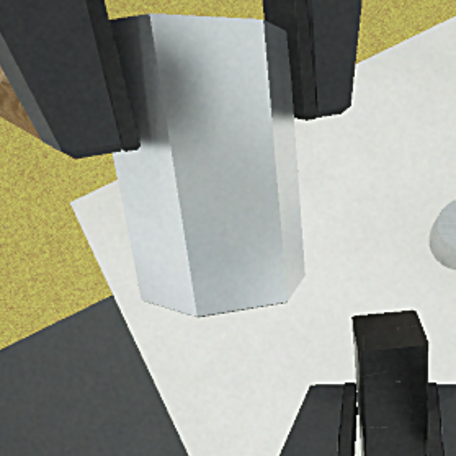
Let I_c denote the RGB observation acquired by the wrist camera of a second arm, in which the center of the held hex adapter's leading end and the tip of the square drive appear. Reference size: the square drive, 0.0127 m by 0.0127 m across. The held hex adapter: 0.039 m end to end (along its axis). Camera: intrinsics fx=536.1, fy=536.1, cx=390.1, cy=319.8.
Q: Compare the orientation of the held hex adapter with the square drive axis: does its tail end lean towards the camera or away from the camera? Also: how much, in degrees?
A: away, 8°

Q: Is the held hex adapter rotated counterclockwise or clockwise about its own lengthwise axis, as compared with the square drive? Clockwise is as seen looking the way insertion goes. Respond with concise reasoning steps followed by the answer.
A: Across its leading end, its midline runs from [147, 300] to [300, 277]
Matched to the square drive, that would run from [149, 293] to [304, 284]
So it's rolled about 18° counterclockwise
=> counterclockwise

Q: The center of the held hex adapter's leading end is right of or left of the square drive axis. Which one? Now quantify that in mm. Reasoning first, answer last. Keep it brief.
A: Leading end at [228, 288], square drive at [388, 329]
Gap along the axis ≈ 10.7 mm
Pushed straight on, it lands at [239, 341]
Its miss has a component of 149.9 px left
Scale that way ≈ 5.55 px/mm
Offset = 149.9 / 5.55 = 27.0 mm
=> left, 27.0 mm

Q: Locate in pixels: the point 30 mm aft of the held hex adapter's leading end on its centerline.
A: [203, 97]

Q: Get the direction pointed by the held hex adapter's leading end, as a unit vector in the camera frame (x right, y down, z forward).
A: [0.01, 0.93, 0.38]

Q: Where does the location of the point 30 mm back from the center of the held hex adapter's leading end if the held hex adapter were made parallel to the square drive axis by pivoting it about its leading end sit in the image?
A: [191, 99]

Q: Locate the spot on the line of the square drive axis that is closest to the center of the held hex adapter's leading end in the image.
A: [387, 277]
